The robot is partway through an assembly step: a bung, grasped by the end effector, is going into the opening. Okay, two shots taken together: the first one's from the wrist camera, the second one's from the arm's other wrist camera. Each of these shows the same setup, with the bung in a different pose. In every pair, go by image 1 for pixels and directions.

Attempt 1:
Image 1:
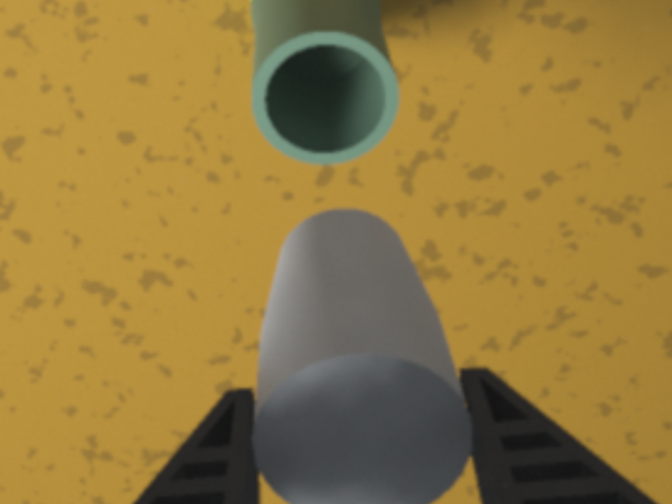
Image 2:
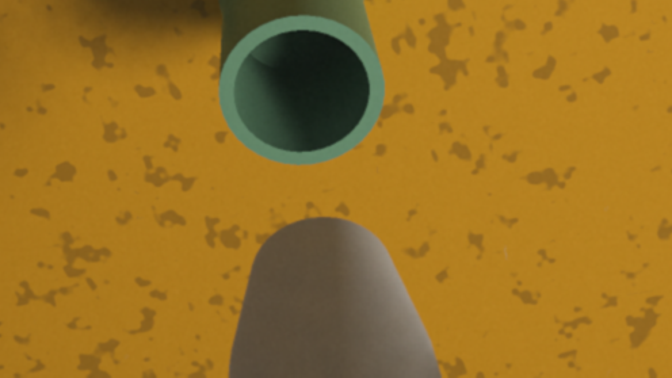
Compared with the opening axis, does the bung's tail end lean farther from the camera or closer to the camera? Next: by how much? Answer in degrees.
0°

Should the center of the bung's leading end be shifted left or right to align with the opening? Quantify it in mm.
0.0 mm

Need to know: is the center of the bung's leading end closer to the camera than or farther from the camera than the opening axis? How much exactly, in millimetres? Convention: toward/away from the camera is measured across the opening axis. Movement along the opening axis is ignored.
0.0 mm

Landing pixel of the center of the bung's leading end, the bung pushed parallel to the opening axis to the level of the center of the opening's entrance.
(325, 100)

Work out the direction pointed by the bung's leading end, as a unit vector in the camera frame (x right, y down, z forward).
[0.00, -0.37, 0.93]

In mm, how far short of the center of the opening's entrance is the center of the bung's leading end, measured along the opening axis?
63.5 mm

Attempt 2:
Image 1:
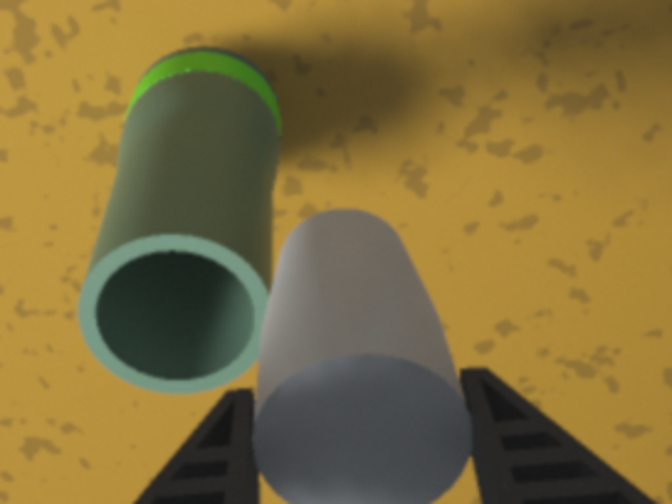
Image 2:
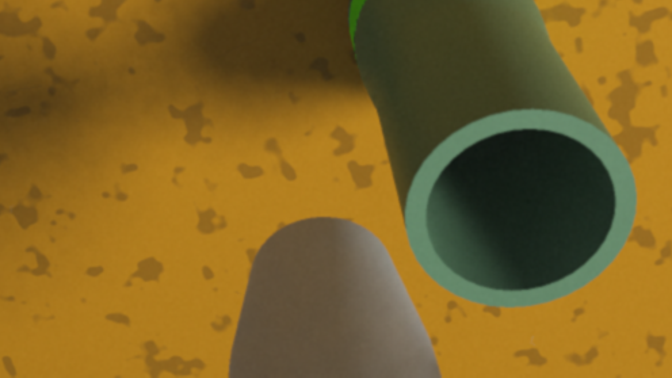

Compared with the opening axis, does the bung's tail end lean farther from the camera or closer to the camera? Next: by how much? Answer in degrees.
0°

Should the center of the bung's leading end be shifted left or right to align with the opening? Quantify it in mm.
28.7 mm left

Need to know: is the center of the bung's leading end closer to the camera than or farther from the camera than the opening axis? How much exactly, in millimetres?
12.4 mm closer

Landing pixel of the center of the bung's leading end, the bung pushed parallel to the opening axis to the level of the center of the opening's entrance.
(342, 262)

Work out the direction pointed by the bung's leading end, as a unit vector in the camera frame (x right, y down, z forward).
[0.00, -0.37, 0.93]

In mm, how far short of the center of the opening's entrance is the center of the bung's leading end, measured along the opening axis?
0.2 mm
